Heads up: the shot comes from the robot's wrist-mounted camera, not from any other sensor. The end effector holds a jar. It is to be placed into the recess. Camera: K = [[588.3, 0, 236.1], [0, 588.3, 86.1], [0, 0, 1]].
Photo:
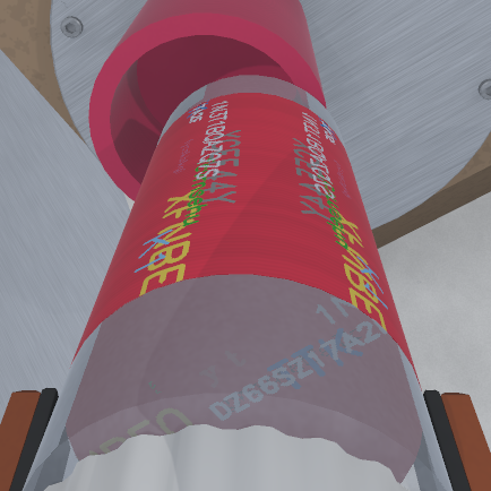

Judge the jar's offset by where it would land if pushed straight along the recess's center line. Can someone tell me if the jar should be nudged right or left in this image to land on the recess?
It should be nudged left.
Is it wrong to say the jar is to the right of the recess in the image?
No
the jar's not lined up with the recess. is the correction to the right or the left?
to the left
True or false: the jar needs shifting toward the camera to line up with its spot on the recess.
True
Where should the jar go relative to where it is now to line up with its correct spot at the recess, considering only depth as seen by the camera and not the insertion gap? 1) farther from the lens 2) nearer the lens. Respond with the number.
2
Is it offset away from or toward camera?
Away
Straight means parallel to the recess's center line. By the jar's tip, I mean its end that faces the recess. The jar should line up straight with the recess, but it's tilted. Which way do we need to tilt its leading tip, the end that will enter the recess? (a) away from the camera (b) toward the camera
b
